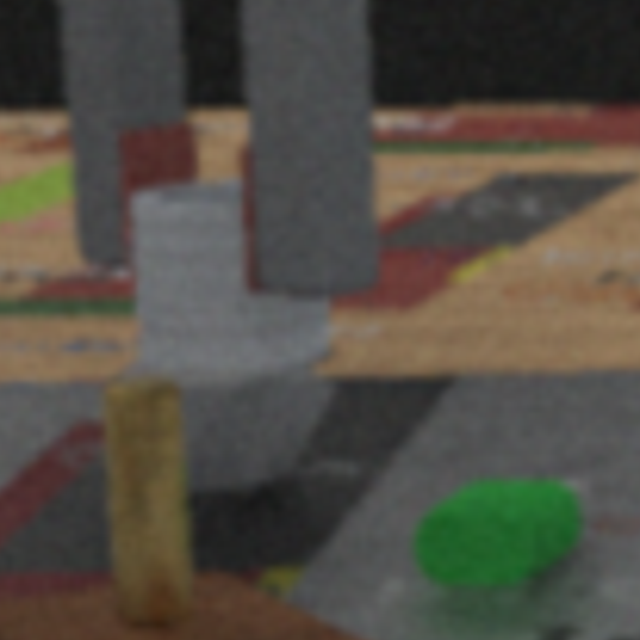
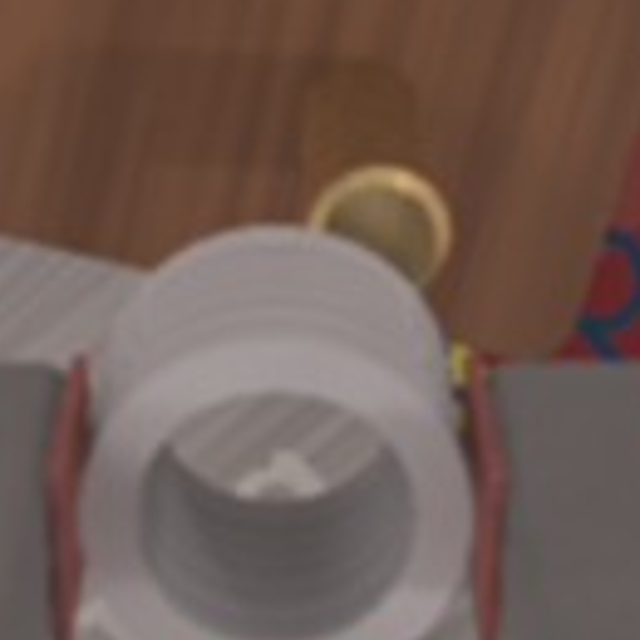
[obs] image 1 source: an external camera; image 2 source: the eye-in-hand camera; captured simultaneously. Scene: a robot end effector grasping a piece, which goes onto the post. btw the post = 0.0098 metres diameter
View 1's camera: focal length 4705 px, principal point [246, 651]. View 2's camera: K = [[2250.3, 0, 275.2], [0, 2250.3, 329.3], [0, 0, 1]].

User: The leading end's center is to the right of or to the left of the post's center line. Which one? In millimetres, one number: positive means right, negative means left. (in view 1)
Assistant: 12
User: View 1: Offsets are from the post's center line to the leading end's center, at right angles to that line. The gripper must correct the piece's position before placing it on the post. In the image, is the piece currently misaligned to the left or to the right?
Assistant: To the right
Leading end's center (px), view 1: [236, 354]
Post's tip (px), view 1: [140, 381]
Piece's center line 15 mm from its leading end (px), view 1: [229, 237]
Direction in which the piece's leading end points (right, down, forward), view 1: [0.06, 0.97, 0.24]
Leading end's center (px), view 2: [275, 388]
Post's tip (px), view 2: [378, 240]
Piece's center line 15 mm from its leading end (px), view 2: [275, 481]
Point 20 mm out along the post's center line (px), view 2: [393, 348]
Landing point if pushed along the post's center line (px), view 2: [275, 373]
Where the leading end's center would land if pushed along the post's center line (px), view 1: [237, 375]
